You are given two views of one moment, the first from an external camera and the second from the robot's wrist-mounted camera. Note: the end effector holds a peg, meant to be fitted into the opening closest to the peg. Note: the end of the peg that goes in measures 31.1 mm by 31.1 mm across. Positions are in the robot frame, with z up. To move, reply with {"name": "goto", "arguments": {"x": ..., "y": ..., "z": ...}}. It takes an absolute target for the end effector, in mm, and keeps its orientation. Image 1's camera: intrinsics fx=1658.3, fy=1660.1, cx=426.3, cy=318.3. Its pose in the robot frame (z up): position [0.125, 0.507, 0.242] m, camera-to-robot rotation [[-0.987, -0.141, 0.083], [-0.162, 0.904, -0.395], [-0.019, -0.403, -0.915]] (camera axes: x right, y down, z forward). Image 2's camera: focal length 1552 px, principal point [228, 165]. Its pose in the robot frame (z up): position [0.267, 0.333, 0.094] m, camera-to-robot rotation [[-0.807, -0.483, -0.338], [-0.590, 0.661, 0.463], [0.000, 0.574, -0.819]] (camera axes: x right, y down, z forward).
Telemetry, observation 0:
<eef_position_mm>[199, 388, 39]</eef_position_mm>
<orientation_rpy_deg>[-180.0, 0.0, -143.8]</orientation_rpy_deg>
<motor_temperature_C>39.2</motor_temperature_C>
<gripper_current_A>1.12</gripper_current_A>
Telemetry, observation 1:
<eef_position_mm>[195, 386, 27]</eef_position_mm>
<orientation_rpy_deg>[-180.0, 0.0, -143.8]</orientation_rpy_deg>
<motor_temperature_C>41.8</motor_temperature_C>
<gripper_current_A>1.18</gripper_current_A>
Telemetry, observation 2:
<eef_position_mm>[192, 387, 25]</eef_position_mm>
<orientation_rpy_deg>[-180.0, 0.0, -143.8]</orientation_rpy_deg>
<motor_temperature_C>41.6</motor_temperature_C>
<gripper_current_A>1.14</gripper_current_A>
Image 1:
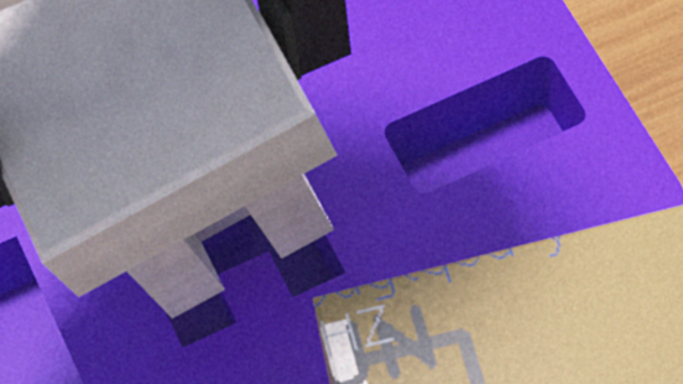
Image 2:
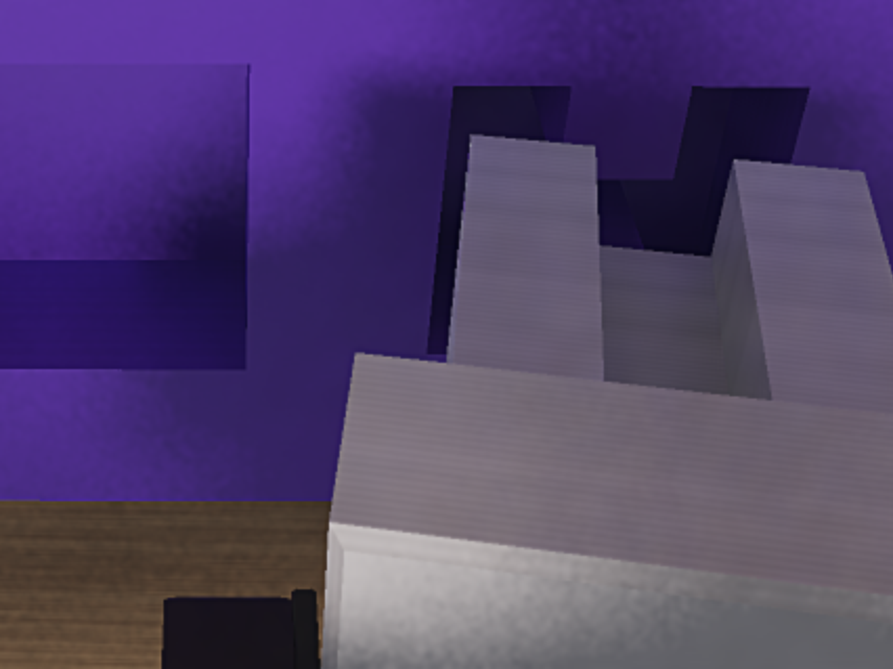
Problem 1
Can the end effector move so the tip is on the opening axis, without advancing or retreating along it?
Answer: {"name": "goto", "arguments": {"x": 191, "y": 388, "z": 25}}
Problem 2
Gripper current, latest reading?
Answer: 1.14 A
